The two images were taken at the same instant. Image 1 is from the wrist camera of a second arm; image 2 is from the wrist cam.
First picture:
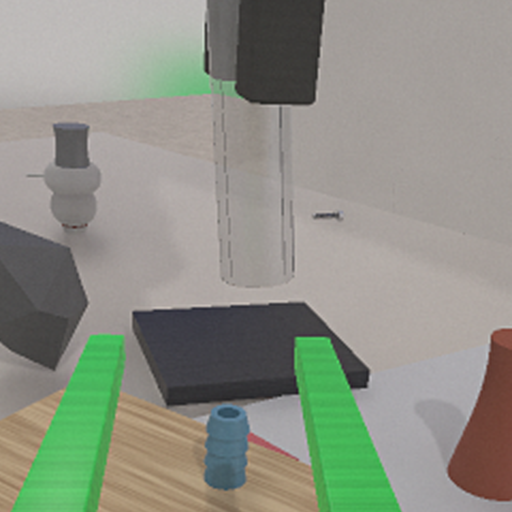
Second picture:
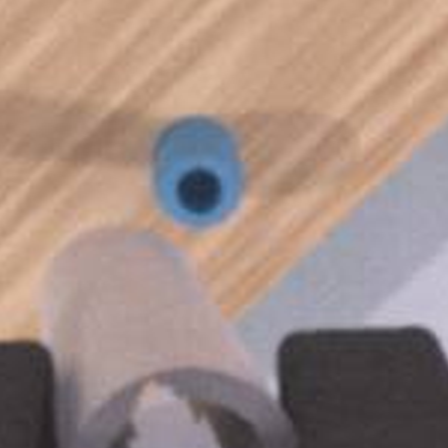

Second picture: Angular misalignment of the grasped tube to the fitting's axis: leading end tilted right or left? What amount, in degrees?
left, 5 deg
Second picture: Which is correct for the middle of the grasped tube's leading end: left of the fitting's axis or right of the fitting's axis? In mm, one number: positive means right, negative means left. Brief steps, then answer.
Leading end at (119, 304), fitting at (199, 191)
Gap along the axis ≈ 28.3 mm
Pushed straight on, it lands at (125, 213)
Its miss has a component of 75.0 px left
Scale that way ≈ 11.49 px/mm
Offset = 75.0 / 11.49 = 6.5 mm
=> -6.5
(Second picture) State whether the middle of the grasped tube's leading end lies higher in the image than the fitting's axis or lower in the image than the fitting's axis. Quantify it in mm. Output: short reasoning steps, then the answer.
Leading end at (119, 304), fitting at (199, 191)
Gap along the axis ≈ 28.3 mm
Pushed straight on, it lands at (125, 213)
Its miss has a component of 21.3 px down in the image
Scale that way ≈ 11.28 px/mm
Offset = 21.3 / 11.28 = 1.9 mm
=> lower, 1.9 mm
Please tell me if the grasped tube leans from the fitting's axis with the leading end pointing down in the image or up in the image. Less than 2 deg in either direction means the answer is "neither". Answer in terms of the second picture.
down
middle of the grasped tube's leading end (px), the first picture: (257, 277)
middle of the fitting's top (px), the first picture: (228, 412)
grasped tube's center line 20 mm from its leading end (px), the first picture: (253, 148)
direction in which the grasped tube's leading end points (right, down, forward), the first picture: [0.04, 0.92, 0.39]
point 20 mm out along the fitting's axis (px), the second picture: (205, 248)
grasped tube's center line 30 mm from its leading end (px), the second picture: (157, 406)
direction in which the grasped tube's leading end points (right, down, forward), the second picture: [-0.15, -0.27, 0.95]
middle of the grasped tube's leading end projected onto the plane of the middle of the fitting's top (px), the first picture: (246, 430)
